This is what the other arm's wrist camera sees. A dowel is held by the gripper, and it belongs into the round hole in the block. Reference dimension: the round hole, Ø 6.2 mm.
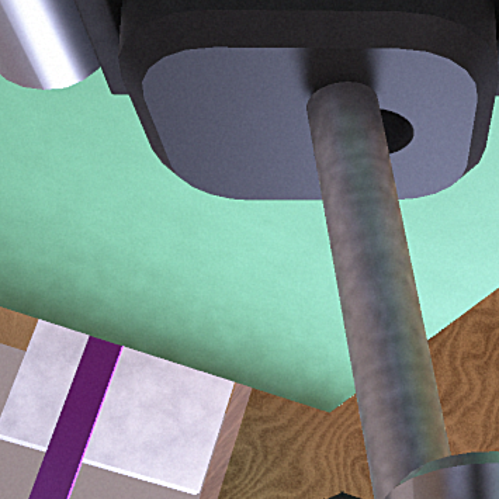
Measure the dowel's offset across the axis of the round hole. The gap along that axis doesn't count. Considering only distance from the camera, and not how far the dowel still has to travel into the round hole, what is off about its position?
It is too close to the camera

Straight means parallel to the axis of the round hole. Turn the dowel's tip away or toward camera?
toward

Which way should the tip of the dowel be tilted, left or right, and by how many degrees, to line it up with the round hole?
Right, 9 degrees

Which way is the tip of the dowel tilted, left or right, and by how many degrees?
Left, 9 degrees

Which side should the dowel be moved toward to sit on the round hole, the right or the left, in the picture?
right

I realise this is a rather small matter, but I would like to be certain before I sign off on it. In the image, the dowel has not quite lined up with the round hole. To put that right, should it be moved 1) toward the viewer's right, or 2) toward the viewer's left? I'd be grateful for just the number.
1
